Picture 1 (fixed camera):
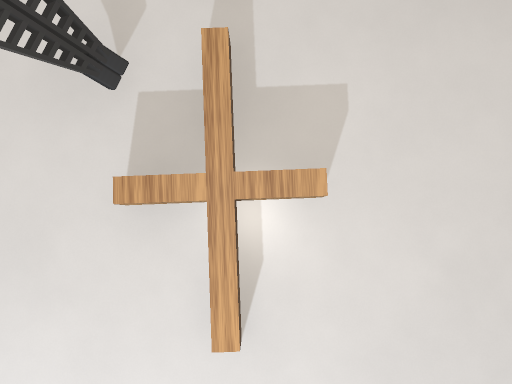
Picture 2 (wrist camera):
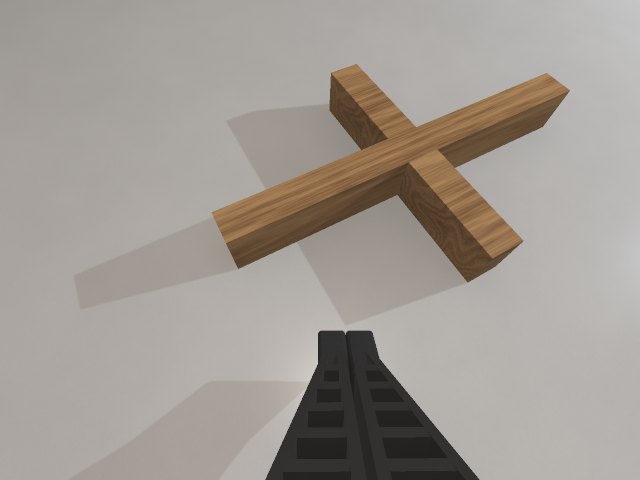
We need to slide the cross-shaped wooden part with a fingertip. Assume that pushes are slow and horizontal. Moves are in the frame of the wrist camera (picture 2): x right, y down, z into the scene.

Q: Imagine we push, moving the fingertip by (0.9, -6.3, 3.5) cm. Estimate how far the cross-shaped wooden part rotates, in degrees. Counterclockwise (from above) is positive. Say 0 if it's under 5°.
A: -13

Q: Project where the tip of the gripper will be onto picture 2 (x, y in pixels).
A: (360, 171)

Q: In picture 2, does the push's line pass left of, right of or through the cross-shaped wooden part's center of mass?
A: Left of it
